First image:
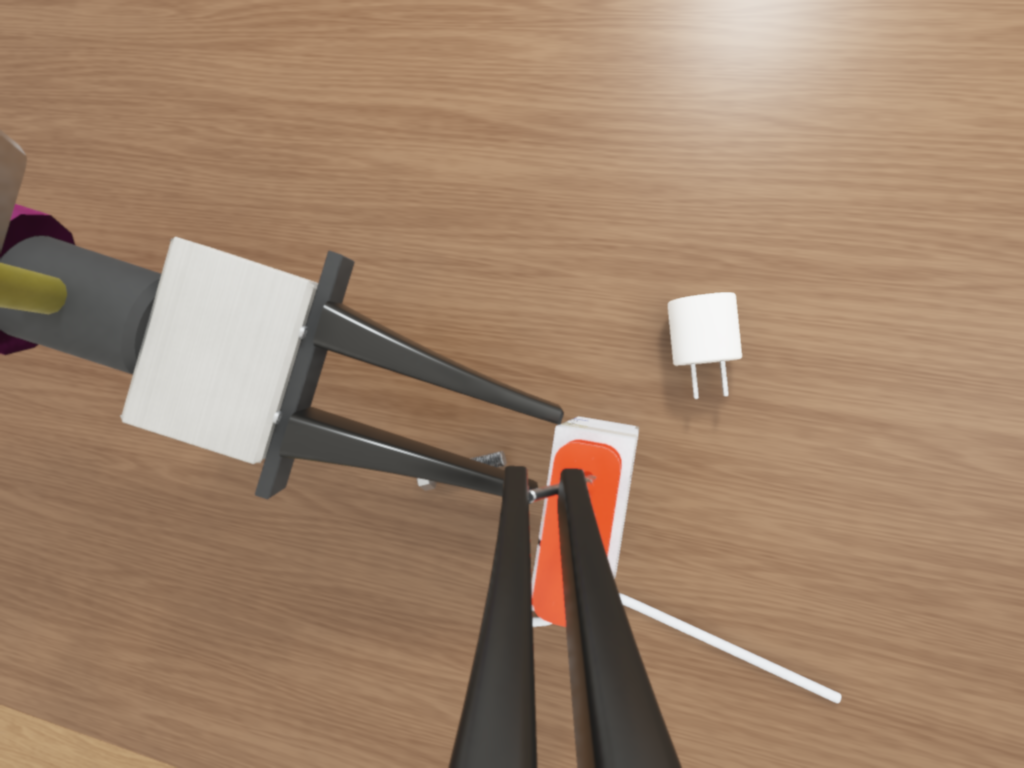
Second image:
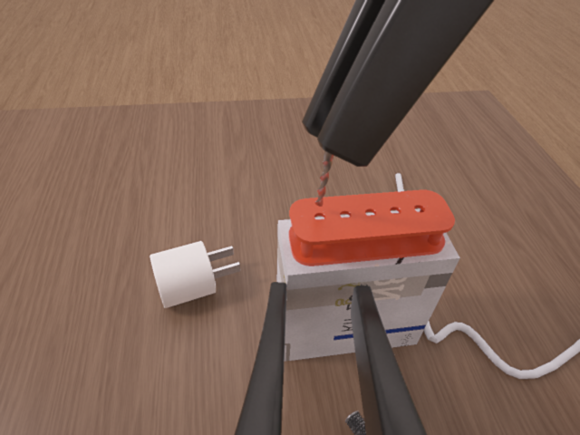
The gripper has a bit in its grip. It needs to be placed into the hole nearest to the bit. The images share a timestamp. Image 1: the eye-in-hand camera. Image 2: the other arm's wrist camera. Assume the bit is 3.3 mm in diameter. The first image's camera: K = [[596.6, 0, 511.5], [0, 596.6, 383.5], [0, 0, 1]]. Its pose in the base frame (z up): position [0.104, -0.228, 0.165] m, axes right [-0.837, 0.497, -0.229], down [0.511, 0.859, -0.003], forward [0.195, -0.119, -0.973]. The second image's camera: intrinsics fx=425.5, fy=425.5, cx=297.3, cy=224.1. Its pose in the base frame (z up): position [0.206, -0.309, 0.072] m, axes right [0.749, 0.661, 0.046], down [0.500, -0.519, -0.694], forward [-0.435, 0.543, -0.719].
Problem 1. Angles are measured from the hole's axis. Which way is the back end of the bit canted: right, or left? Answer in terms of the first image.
It's canted left.

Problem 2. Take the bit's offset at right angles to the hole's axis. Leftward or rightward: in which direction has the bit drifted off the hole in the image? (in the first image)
Rightward

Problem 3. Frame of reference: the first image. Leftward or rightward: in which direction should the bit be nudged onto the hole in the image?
Leftward

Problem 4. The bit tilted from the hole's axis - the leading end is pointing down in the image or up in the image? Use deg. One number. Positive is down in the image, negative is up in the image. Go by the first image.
3

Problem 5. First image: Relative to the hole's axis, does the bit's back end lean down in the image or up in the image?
up

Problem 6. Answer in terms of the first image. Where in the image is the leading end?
(592,479)

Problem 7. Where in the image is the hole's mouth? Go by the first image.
(587,477)

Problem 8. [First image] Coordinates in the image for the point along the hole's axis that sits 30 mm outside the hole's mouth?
(576,492)

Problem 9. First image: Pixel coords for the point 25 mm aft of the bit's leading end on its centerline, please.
(565,486)

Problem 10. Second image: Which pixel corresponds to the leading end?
(318,204)

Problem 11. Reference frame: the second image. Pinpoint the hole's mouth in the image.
(320,216)

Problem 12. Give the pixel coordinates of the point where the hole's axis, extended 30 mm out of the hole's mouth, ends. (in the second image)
(327,154)

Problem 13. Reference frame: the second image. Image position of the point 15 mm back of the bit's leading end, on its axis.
(323,181)

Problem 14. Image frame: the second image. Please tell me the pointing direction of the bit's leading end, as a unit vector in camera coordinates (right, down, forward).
[-0.07, 0.50, 0.86]

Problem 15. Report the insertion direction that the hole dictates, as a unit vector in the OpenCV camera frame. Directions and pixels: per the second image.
[-0.05, 0.69, 0.72]

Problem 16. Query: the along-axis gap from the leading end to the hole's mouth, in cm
0.4

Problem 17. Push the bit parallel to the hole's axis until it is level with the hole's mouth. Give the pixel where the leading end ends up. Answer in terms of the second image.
(317,212)

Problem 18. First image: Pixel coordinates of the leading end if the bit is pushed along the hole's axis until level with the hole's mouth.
(594,477)

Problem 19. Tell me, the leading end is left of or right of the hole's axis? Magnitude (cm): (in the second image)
0.1 cm left

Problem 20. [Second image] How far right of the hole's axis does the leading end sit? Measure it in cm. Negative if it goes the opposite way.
-0.1
